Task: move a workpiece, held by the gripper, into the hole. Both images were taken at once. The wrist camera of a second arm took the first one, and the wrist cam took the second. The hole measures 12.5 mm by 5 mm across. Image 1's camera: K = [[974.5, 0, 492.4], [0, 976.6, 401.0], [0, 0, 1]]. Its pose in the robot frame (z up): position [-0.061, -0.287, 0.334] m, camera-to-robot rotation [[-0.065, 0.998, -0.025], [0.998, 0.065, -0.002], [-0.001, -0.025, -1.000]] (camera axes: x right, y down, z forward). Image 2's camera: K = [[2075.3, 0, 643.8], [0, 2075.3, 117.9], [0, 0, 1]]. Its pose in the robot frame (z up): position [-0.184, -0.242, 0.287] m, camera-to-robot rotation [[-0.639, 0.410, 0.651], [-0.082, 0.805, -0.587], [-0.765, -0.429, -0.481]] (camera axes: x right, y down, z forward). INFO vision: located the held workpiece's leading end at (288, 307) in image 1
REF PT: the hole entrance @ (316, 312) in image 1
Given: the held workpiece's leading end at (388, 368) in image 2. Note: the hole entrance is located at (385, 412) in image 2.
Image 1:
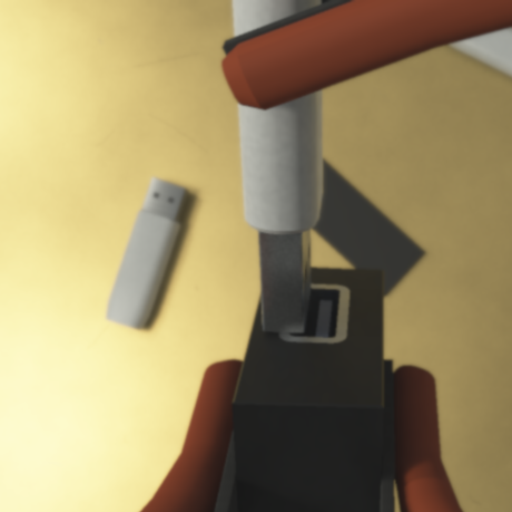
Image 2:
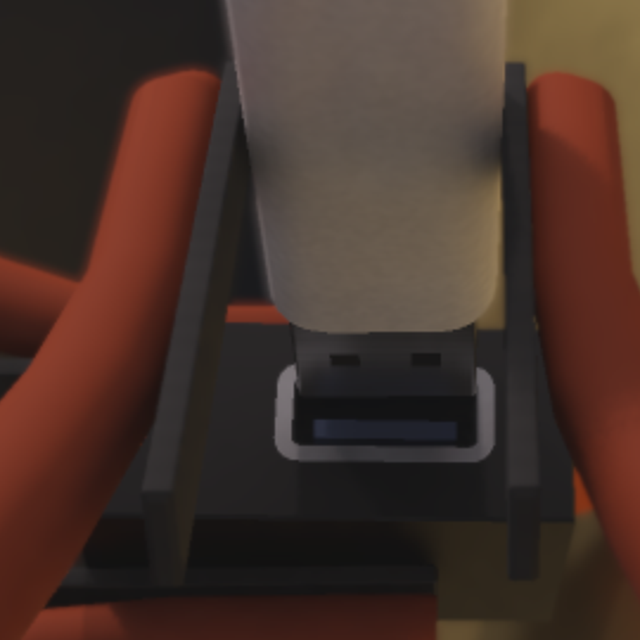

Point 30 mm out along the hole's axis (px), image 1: (315, 36)
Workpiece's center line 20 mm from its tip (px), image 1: (282, 134)
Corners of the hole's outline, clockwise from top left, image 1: (297, 287), (340, 289), (335, 338), (288, 336)
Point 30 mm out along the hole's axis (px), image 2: (398, 183)
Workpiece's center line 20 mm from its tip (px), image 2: (380, 219)
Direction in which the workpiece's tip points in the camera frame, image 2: [-0.08, 0.55, 0.83]
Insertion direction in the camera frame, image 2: [-0.13, 0.55, 0.83]
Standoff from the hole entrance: 0 mm
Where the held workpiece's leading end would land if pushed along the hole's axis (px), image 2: (388, 371)
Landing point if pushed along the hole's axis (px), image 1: (288, 310)

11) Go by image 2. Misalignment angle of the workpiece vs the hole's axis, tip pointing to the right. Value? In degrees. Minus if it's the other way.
+3

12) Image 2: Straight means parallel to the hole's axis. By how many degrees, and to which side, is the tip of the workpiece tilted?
3° to the right

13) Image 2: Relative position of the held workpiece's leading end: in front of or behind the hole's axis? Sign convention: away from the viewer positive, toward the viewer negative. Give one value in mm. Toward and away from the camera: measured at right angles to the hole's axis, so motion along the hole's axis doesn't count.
+3

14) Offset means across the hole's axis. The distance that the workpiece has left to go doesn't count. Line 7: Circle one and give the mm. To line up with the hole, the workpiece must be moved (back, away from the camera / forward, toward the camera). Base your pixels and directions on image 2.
Forward, toward the camera, 3 mm

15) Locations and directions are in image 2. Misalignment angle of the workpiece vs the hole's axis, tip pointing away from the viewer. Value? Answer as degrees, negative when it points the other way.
0

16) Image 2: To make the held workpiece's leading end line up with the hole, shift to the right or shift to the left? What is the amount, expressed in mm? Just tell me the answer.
0 mm

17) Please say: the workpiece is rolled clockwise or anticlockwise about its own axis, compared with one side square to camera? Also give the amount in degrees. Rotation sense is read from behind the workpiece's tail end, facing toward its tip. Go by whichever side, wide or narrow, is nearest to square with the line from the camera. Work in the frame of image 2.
Clockwise, 4 deg

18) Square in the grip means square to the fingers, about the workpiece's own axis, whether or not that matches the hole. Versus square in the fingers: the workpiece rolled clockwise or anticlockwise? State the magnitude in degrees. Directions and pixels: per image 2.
0 deg

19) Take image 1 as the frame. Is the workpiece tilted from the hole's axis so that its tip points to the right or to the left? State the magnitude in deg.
0 deg
